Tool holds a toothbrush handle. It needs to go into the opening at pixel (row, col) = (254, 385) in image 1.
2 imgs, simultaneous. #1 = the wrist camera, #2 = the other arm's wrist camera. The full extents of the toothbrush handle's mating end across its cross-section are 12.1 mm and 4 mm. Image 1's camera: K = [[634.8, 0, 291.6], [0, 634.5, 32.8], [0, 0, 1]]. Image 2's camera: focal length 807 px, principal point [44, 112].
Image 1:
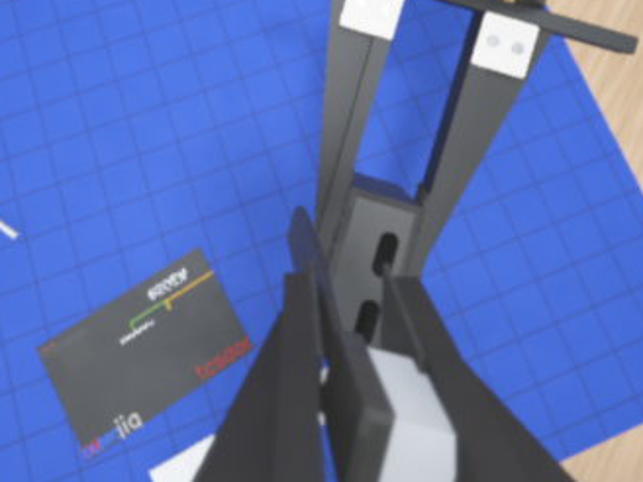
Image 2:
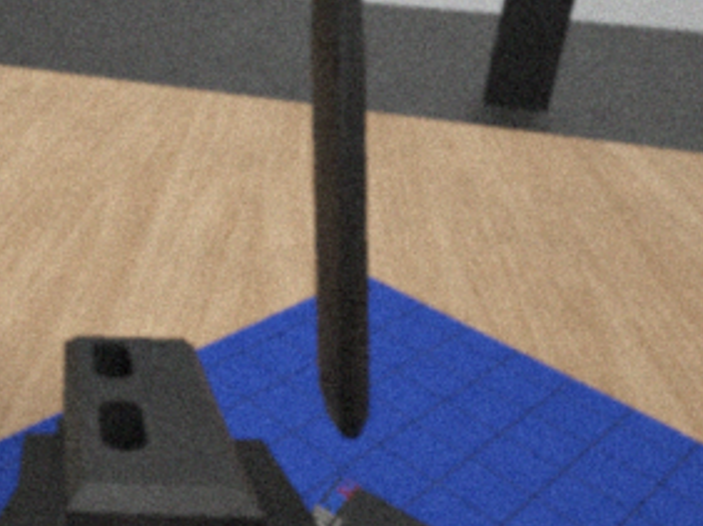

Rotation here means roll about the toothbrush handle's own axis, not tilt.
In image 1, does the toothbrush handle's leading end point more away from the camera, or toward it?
Away

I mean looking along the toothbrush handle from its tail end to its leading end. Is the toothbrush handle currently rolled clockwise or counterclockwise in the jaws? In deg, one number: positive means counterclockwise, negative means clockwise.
-14
